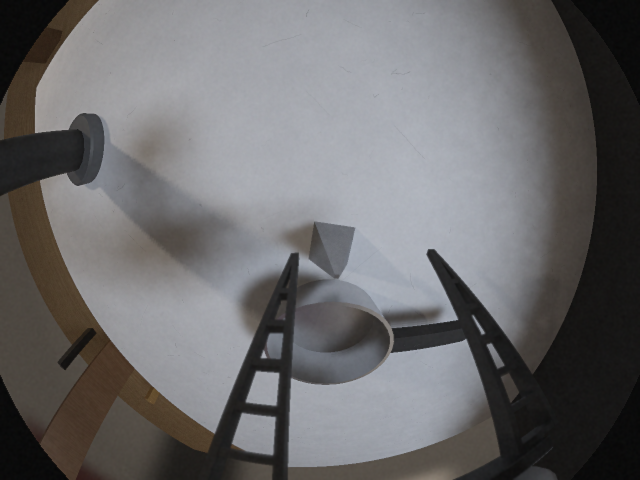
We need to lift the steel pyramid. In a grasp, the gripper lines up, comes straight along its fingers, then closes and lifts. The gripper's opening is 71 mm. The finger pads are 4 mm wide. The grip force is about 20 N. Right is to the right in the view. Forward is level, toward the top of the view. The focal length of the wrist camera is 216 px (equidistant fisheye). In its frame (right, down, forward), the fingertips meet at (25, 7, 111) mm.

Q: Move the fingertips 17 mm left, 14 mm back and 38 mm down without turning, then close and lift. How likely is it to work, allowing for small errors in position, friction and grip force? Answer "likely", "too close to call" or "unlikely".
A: too close to call

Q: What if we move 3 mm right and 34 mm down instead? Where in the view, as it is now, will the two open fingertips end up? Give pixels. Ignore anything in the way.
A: (307, 233) and (409, 232)

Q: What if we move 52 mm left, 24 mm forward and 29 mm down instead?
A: (222, 202) and (332, 197)

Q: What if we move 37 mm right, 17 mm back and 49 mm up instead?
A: (391, 349) and (515, 319)

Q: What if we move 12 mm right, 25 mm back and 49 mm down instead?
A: (320, 257) and (407, 255)

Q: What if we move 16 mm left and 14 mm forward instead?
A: (267, 230) and (406, 227)

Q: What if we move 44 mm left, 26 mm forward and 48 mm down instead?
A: (243, 194) and (342, 190)

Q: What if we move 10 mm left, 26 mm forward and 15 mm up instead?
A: (269, 214) and (432, 212)
